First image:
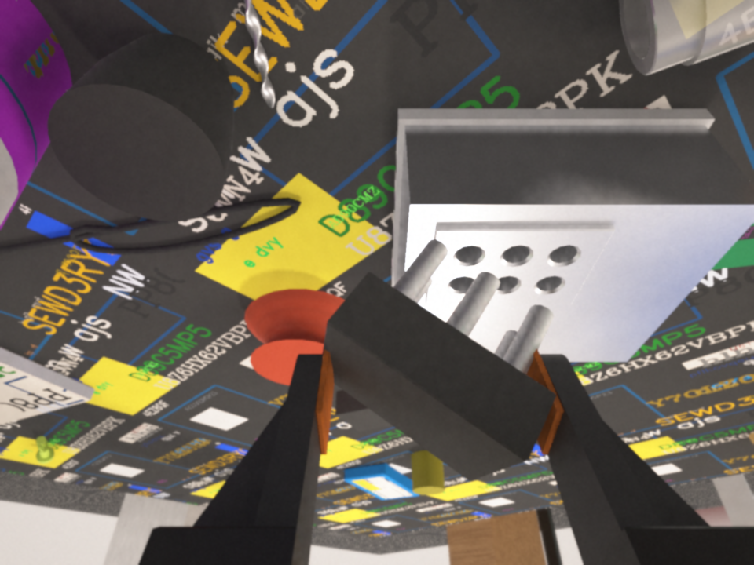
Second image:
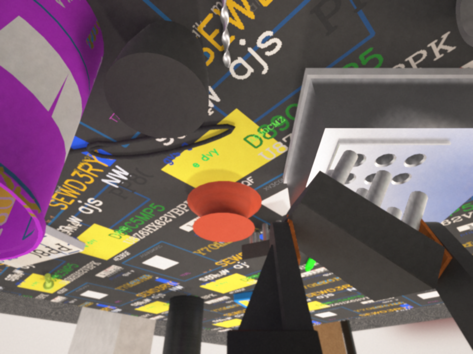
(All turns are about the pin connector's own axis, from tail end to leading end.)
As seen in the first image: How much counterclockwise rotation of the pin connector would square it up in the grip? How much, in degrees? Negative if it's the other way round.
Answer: 11
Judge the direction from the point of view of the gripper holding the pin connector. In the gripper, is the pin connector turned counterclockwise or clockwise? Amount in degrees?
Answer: Clockwise, 11°
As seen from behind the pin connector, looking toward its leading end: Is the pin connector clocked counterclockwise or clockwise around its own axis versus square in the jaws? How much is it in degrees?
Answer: Clockwise, 11°
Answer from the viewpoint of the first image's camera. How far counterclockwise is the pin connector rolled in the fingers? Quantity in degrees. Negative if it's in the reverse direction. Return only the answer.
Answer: -11
